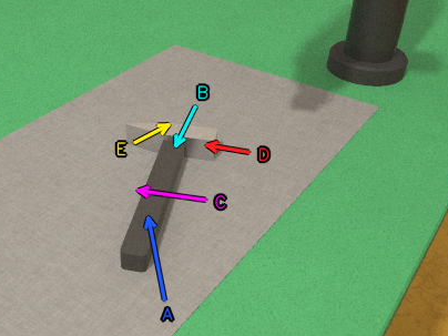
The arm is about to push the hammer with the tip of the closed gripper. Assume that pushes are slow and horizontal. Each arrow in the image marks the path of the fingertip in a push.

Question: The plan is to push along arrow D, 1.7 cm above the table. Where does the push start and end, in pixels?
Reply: From [248, 152] to [207, 145]

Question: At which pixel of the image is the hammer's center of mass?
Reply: [176, 145]

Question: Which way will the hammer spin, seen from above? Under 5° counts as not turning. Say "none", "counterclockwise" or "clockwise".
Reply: none
